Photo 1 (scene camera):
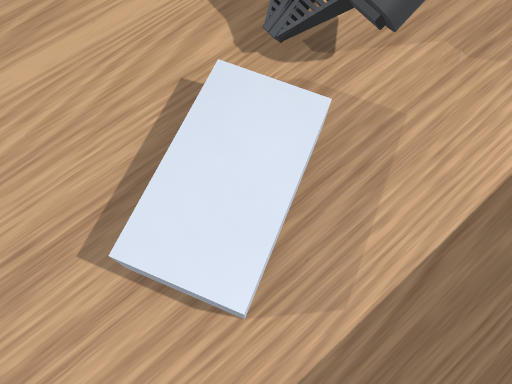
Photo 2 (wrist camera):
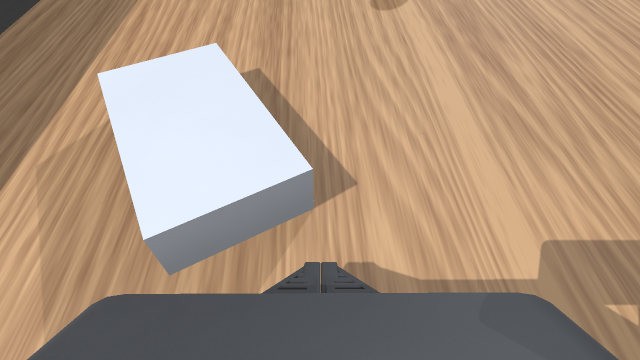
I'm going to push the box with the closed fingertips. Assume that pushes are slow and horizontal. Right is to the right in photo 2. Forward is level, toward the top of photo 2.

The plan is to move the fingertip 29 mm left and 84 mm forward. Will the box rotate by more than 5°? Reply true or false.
true

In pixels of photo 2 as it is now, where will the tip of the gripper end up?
(272, 147)

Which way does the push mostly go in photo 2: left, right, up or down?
up

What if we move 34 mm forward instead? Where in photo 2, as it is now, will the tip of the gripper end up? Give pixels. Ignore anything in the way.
(320, 214)

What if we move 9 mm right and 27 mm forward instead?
(338, 225)
